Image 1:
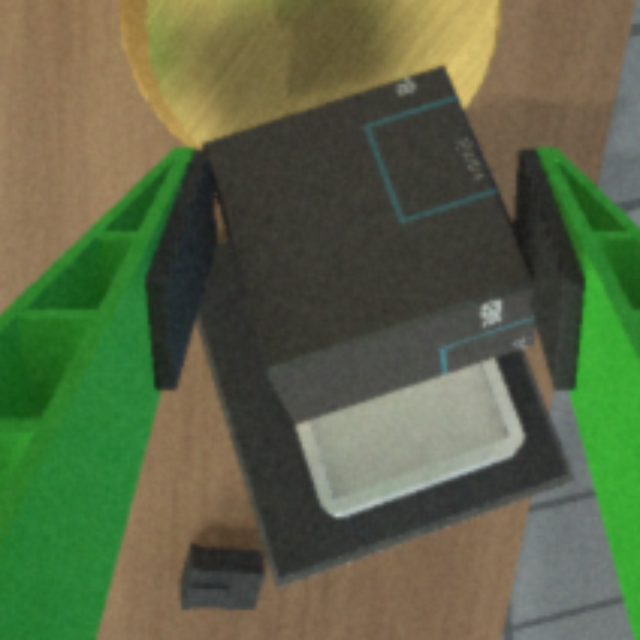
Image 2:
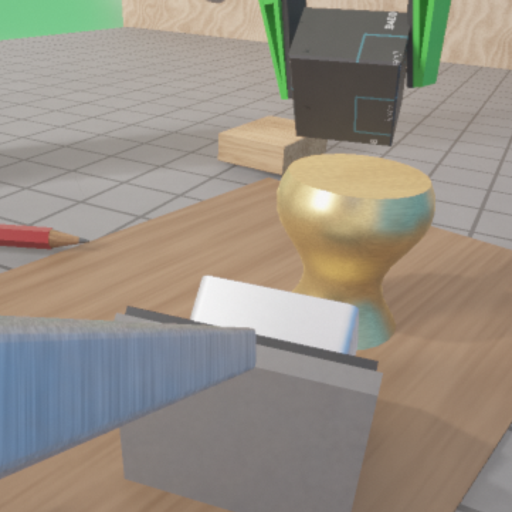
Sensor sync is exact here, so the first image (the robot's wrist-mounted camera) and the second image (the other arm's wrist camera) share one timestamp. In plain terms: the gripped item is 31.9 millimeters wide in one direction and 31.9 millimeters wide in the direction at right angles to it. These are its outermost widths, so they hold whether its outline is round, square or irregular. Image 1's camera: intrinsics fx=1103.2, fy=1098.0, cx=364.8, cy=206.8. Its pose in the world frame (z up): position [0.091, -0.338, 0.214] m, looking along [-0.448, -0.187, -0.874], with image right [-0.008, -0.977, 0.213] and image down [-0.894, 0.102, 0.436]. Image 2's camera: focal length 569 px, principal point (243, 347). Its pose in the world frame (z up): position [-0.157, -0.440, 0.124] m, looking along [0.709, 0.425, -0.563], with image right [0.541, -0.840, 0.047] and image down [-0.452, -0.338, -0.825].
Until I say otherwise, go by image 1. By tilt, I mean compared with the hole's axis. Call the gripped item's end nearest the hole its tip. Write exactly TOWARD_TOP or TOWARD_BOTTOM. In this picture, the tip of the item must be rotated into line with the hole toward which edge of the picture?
TOWARD_TOP
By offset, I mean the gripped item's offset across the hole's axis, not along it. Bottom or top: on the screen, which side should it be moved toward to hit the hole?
bottom
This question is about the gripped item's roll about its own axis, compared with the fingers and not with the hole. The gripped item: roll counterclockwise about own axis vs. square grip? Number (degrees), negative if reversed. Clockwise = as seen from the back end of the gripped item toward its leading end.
17.5
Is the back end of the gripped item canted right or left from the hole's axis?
Left
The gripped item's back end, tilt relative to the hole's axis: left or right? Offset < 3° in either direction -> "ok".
Left
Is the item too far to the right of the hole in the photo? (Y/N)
N
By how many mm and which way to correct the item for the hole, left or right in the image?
0.9 mm right
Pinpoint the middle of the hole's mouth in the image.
(391, 380)
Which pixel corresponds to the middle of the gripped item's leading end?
(377, 278)
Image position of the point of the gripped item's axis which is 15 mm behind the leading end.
(366, 230)
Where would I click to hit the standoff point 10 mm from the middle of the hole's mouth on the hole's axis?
(391, 371)
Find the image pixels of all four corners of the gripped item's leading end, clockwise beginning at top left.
(240, 218), (447, 150), (527, 343), (300, 420)
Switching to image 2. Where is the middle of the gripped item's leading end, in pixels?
(342, 104)
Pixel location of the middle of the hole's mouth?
(285, 314)
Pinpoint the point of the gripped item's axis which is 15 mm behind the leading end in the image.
(352, 69)
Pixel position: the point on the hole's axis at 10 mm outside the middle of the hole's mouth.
(294, 281)
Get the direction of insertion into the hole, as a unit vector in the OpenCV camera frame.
[-0.26, 0.94, -0.20]
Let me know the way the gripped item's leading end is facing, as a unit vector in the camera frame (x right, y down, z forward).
[-0.28, 0.90, -0.35]
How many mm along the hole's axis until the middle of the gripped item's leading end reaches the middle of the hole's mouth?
69.3 mm
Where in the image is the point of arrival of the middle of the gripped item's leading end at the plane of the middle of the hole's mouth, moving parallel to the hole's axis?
(286, 317)
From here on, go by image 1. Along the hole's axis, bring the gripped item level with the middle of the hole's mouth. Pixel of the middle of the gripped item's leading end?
(386, 369)
